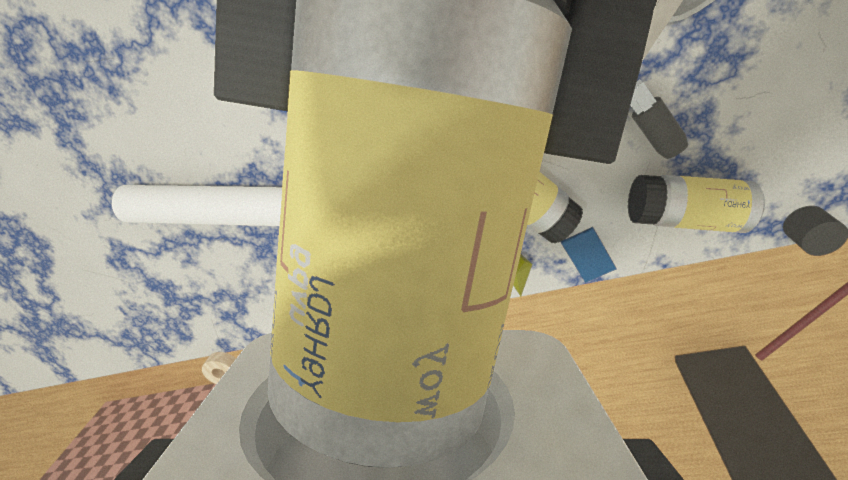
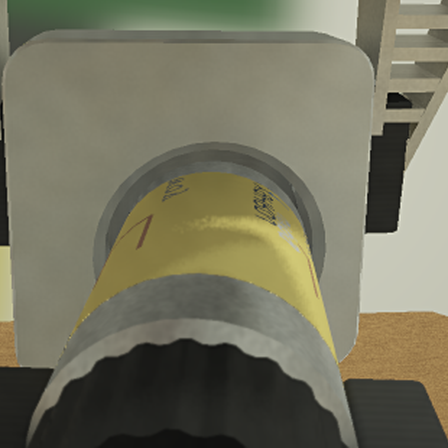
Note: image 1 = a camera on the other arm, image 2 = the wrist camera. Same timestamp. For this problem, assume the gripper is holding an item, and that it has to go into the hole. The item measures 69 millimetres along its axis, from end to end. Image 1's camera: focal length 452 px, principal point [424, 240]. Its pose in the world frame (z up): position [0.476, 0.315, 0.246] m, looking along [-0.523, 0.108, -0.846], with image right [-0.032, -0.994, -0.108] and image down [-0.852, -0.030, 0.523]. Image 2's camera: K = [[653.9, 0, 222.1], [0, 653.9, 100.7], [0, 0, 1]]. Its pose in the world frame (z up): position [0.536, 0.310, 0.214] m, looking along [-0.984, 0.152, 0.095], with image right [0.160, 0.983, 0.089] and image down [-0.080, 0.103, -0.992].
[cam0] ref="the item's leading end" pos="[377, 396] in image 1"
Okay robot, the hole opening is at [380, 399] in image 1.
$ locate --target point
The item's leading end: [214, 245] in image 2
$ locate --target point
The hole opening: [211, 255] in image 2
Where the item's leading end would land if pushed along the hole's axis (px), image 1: [377, 410]

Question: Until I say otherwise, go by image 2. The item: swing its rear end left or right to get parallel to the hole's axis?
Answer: Right

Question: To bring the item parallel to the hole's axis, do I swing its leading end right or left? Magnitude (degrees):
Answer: Left, 9°
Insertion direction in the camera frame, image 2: [-0.13, -0.20, 0.97]

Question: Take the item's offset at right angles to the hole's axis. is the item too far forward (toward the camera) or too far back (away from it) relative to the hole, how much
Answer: too far forward, 2.8 mm

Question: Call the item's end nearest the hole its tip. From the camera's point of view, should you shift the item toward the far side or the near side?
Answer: The far side
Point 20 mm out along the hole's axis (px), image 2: [226, 310]
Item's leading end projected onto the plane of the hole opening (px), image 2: [212, 240]

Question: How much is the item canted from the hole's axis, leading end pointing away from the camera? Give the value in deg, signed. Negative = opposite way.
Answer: 3

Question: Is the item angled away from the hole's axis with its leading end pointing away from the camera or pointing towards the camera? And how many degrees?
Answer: Away, 3°
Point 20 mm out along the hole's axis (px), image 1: [377, 284]
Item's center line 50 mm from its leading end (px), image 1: [429, 56]
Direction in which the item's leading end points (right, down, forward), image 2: [0.03, -0.19, 0.98]

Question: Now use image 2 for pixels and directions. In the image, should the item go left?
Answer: Yes

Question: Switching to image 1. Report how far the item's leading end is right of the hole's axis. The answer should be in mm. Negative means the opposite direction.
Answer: -0.5
